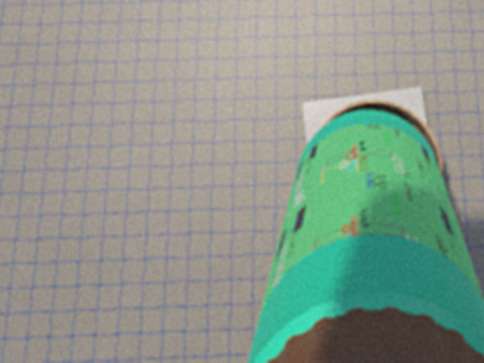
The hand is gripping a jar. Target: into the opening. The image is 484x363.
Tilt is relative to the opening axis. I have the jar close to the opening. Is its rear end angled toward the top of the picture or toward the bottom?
Bottom

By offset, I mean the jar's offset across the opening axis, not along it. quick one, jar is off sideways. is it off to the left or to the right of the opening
to the left
